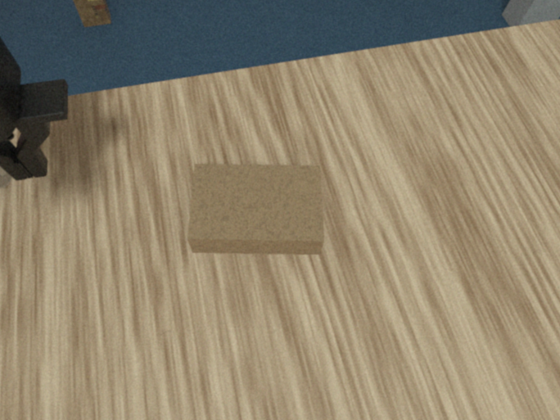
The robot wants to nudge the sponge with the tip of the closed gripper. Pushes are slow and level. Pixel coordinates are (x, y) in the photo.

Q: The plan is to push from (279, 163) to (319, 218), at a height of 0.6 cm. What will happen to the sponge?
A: It slides, and turns clockwise by about 35° (seen from above).
